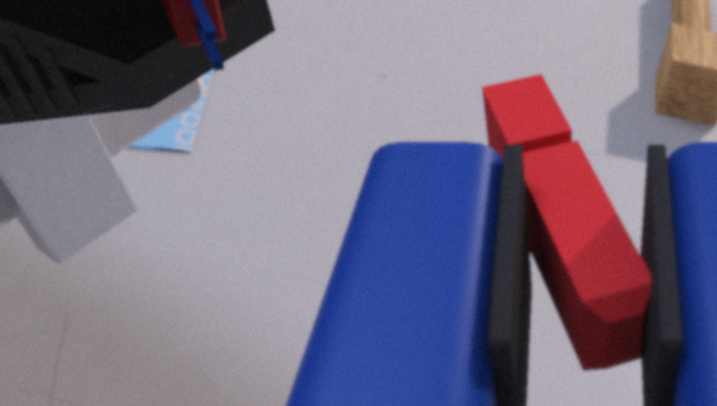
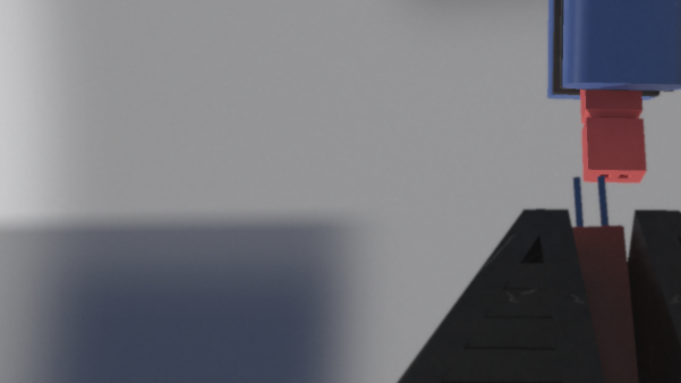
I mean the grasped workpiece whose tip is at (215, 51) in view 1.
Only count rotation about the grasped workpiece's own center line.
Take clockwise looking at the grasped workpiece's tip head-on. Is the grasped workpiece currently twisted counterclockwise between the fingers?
No
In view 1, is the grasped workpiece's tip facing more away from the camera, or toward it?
Toward
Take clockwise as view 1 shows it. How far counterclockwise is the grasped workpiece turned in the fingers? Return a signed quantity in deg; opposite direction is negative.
-6.5
